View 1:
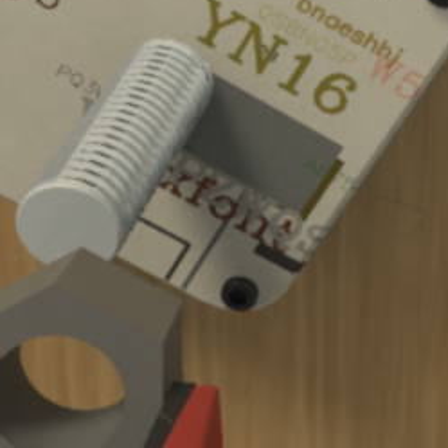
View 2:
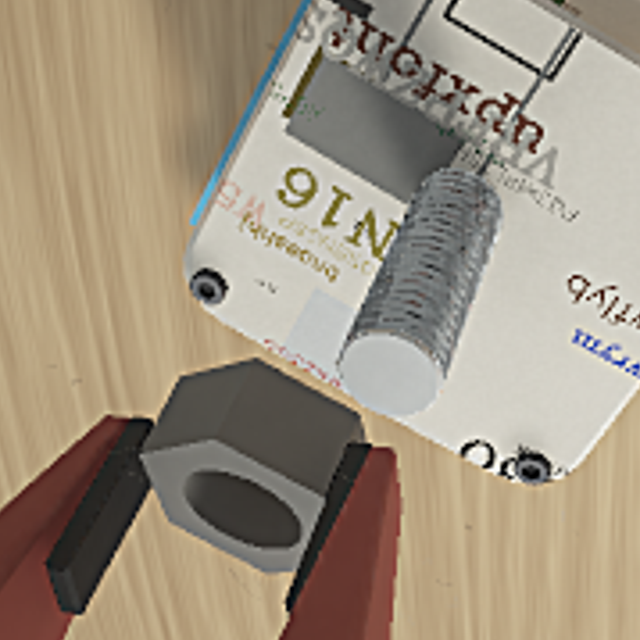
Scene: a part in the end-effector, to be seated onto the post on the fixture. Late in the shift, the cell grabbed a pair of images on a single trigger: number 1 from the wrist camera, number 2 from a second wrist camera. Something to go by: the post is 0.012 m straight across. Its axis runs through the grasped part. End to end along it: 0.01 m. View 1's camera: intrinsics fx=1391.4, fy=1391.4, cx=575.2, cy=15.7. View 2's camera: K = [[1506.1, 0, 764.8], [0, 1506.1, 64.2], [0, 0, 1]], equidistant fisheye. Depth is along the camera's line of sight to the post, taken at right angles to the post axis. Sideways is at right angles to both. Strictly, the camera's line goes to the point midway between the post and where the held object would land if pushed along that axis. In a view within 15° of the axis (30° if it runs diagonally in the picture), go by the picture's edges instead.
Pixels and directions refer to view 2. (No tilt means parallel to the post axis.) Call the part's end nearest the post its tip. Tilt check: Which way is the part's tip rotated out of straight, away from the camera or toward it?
The tip is rotated 16° toward the camera.
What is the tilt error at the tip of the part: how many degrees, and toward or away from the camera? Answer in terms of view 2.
16° toward the camera
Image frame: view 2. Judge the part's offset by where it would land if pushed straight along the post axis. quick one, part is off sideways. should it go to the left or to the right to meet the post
to the right
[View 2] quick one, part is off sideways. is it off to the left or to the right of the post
to the left
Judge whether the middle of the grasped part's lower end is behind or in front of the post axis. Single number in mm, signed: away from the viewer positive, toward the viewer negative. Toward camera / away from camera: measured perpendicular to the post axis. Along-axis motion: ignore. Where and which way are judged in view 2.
-0.5
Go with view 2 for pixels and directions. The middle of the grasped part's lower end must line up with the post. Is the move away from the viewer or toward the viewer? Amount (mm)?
0.5 mm away
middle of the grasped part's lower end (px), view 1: [84, 352]
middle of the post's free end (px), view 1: [67, 230]
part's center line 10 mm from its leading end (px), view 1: [56, 397]
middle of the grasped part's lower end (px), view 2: [280, 429]
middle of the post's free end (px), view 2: [388, 376]
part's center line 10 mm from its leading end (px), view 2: [242, 509]
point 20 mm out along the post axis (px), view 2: [339, 496]
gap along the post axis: 15.4 mm
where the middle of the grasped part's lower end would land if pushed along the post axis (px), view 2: [323, 341]
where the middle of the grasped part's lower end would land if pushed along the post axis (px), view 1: [134, 263]
